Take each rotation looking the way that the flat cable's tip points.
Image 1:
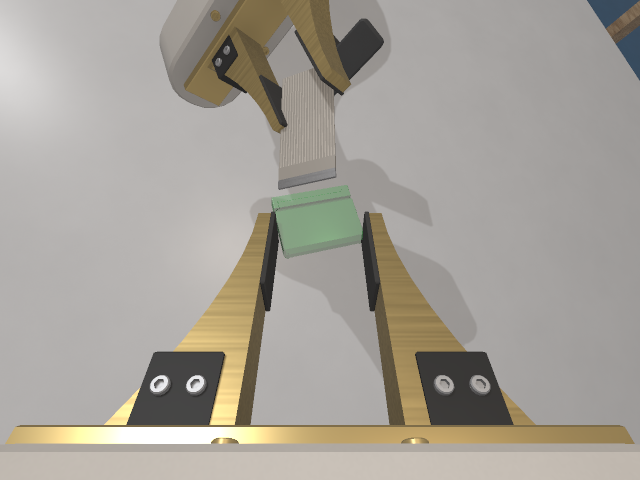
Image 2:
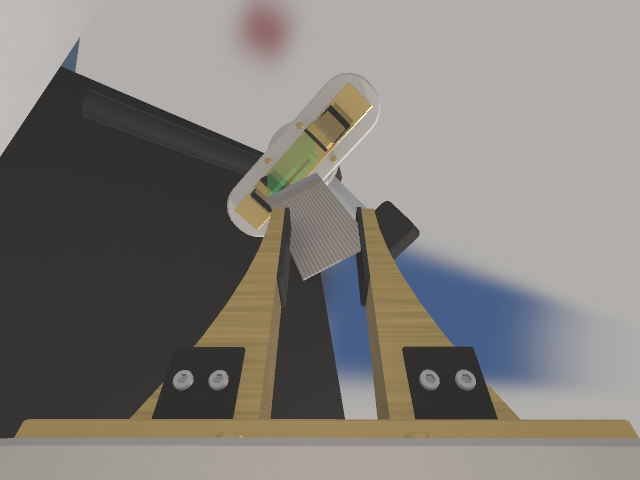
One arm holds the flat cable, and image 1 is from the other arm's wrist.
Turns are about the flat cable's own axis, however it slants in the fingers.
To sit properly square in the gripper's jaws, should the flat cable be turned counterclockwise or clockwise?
clockwise
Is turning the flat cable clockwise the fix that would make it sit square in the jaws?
yes
